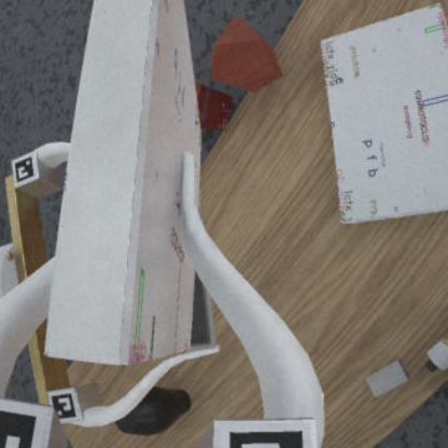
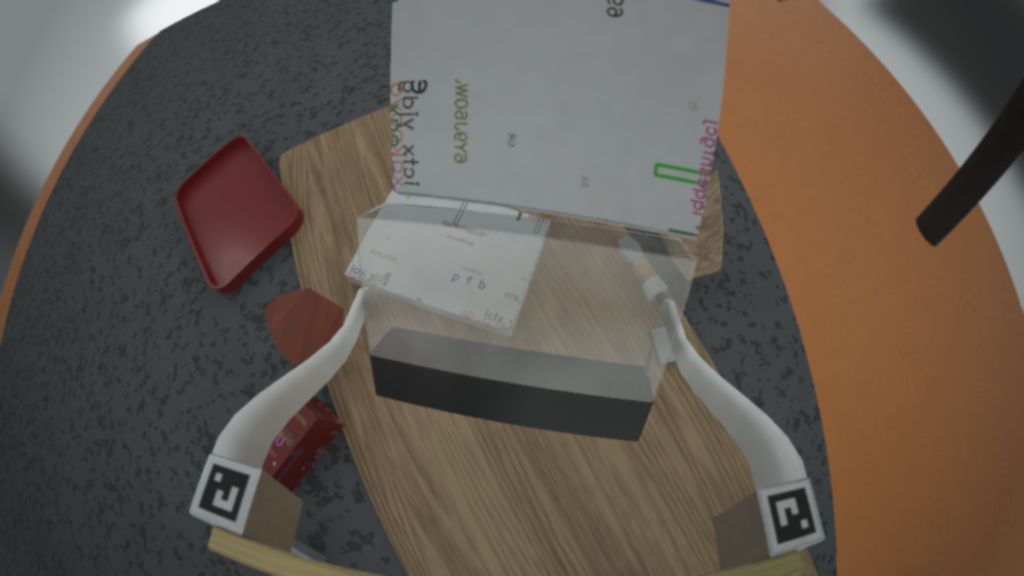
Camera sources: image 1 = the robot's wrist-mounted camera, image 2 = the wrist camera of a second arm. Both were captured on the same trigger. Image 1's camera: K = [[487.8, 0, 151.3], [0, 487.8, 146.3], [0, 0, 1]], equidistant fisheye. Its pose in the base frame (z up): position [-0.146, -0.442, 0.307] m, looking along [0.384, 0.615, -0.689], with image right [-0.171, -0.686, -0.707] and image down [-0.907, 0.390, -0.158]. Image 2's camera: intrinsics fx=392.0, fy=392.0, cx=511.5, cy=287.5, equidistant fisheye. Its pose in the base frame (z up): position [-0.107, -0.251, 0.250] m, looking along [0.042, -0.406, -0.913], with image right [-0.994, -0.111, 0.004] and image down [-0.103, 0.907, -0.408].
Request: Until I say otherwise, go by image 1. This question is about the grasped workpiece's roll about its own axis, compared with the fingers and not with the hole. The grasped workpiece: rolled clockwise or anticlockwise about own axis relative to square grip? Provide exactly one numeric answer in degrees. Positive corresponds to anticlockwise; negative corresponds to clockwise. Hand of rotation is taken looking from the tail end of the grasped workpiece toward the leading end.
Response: 0
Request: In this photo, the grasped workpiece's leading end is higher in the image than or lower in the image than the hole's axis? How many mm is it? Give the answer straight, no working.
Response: lower, 3.1 mm
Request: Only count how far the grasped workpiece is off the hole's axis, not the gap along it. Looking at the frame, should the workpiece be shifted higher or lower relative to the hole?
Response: Higher
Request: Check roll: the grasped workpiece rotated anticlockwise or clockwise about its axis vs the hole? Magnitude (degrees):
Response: clockwise, 9°
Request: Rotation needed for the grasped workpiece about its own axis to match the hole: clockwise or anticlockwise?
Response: anticlockwise
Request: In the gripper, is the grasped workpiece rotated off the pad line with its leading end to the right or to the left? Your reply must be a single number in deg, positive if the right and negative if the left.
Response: 10
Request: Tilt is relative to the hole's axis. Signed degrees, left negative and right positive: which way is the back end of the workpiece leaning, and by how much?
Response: -3°
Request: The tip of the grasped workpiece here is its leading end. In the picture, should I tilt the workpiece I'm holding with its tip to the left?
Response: Yes
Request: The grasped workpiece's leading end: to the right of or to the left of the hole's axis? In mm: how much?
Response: right, 1.4 mm
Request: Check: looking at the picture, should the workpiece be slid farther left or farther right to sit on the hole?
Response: Farther left
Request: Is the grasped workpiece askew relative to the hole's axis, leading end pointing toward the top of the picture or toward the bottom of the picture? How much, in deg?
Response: down, 1°
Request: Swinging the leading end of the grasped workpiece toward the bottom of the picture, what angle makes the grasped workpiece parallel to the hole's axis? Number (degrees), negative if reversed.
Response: -1
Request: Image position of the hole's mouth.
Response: [179, 232]
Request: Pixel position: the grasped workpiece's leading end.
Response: [182, 237]
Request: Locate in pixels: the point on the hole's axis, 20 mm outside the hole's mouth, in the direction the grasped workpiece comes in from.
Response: [177, 222]
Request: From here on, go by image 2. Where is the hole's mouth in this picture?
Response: [523, 225]
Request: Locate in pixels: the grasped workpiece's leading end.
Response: [536, 206]
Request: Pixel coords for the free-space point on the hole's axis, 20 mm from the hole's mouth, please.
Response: [529, 156]
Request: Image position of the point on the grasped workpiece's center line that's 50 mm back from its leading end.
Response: [548, 30]
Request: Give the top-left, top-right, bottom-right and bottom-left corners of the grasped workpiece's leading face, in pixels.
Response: [396, 194], [413, 187], [690, 228], [694, 240]
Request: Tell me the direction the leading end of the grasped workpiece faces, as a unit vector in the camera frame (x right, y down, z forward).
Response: [-0.05, 0.88, 0.47]
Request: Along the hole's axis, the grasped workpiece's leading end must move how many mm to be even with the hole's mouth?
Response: 5.6 mm
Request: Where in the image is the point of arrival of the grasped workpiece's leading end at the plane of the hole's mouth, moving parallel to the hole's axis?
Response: [535, 225]
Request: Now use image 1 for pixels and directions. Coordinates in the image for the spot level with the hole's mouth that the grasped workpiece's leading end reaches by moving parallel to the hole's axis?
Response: [182, 240]
